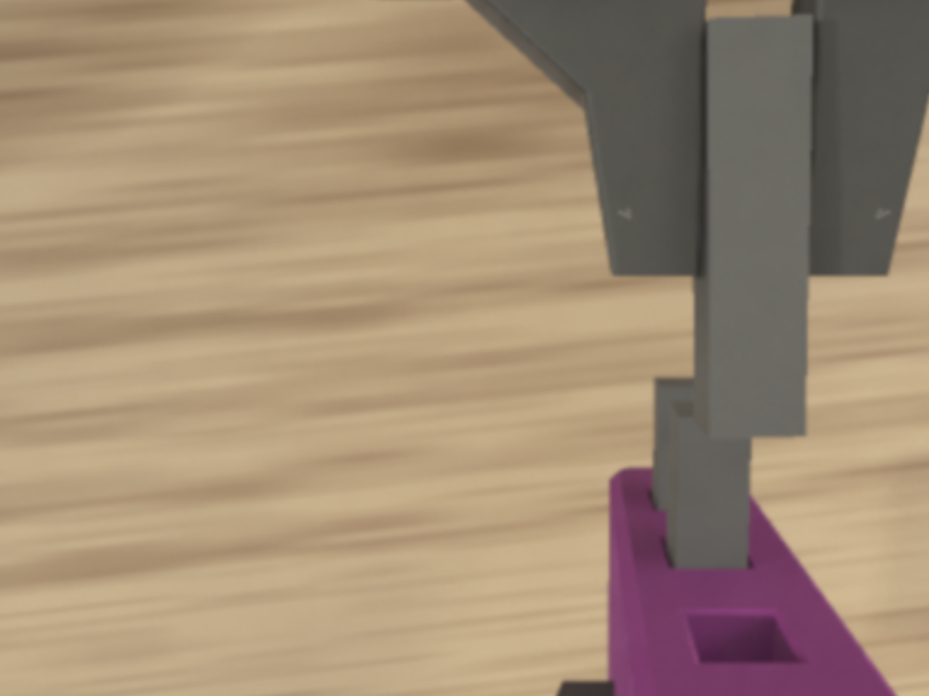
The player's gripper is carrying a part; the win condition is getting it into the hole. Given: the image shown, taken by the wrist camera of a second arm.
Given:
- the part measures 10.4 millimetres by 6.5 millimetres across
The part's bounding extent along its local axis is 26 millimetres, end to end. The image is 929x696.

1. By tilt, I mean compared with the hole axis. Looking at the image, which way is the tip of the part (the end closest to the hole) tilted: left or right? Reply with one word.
right
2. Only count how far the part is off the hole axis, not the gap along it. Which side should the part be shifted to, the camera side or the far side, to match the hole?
The camera side, 1.5 mm.
